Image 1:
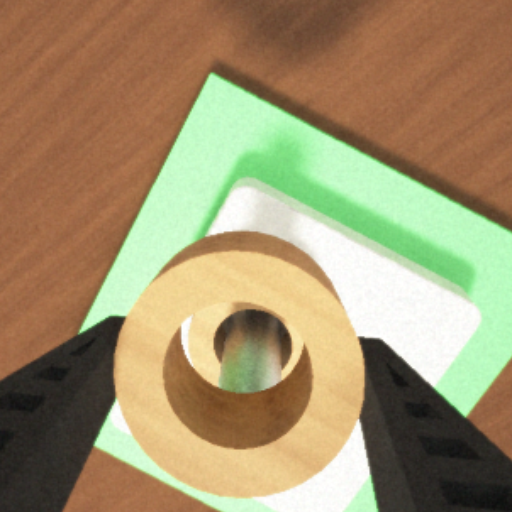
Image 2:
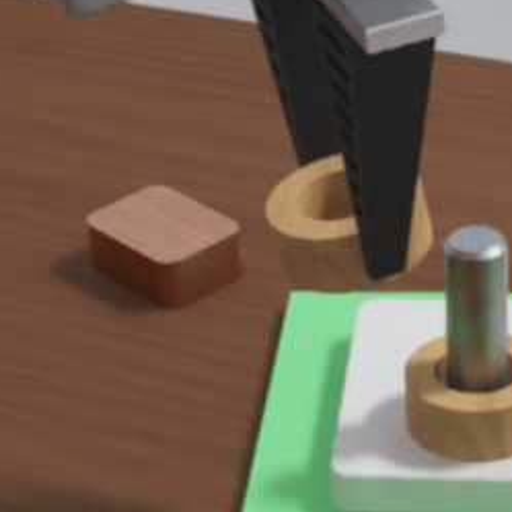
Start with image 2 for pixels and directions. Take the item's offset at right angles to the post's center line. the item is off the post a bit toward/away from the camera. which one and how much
toward, 13.5 mm
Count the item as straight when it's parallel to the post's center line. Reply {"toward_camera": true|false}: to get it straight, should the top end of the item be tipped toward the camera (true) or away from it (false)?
{"toward_camera": false}
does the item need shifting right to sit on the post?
yes
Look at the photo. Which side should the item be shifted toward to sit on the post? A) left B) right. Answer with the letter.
B
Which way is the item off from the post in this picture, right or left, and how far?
Left, 31.8 mm
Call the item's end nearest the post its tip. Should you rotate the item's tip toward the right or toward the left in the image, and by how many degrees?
Toward the left, 9°
